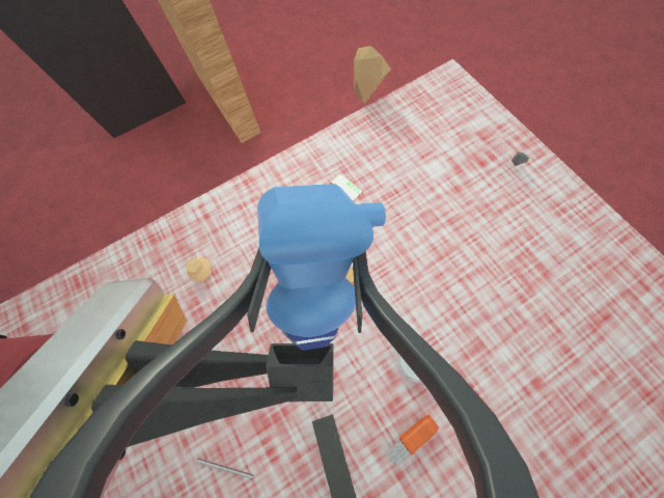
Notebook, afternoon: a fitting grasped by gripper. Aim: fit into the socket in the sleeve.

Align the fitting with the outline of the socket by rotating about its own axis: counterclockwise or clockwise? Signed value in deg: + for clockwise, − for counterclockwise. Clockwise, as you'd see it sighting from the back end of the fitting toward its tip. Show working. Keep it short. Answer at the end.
Across its tip, its midline runs from (295, 346) to (331, 340)
Matched to the socket, that would run from (294, 343) to (332, 343)
So it's rolled about 13° counterclockwise
Answer: 13

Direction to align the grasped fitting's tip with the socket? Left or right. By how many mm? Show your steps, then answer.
Tip at (313, 343), socket at (300, 354)
Gap along the axis ≈ 6.9 mm
Pushed straight in, it lands at (314, 354)
Its miss has a component of 13.1 px right
Scale that way ≈ 2.36 px/mm
Offset = 13.1 / 2.36 = 5.6 mm
Answer: 5.6 mm left

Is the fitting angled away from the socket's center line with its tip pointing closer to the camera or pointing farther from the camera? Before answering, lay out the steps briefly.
If it were straight, the fitting would be seen about 42° from end-on
It's seen about 47° from end-on
Its back end leans 47 - 42 = 5° farther from the camera, so its tip points closer to the camera
Answer: Closer

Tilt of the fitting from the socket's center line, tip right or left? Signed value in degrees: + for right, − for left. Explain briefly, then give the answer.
Tip at (313, 343)
50 mm back along its center line: (310, 233)
If it were straight, that would be at (309, 238)
The difference has a component of 1.6 px right
At about 2.95 px/mm, that's 1.6 / 2.95 = 0.5 mm
Its back end leans asin(0.5 / 50) = 1° that way, so its tip points left
Answer: -1
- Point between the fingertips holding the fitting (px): (312, 249)
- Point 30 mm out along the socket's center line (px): (297, 300)
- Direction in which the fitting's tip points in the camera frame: [-0.01, 0.89, 0.46]
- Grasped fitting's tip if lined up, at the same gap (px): (300, 343)
